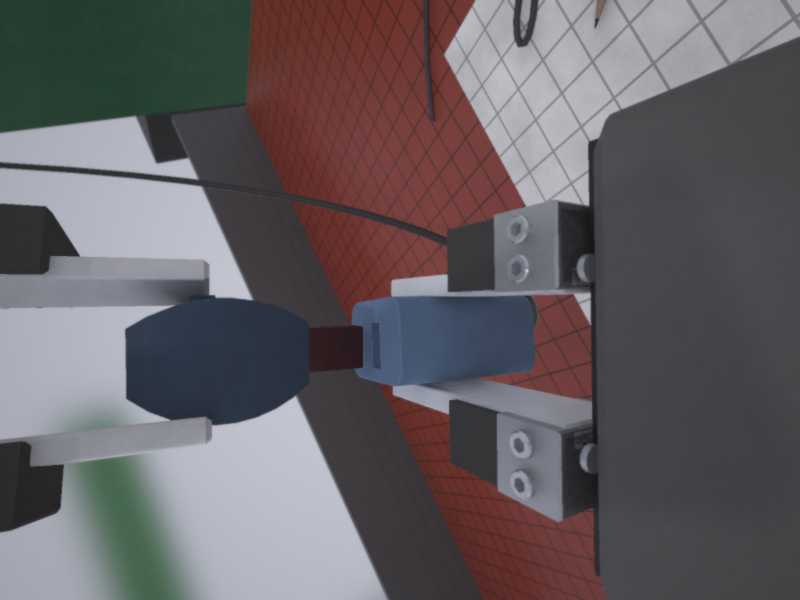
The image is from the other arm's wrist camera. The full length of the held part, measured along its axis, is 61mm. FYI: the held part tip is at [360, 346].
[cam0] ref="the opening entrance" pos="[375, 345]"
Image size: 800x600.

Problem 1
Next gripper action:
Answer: Turn the held part 5° counterclockwise, as seen from its back end. Move the held part 5.5 mm closer to the camera. Then slide it straight in.
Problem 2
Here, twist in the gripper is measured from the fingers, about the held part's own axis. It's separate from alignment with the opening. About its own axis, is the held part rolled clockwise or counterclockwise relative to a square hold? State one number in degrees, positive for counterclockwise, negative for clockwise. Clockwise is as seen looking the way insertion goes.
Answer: -19
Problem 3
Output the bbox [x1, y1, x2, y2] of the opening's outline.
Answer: [370, 322, 380, 368]
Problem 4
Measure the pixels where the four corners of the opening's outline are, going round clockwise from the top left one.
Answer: [370, 322], [378, 322], [380, 368], [372, 367]
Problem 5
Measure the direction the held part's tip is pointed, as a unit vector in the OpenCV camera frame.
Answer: [0.91, -0.01, 0.41]
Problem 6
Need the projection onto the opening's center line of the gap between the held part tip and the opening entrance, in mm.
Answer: 2.8 mm
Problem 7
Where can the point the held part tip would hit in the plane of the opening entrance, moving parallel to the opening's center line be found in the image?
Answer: [368, 345]
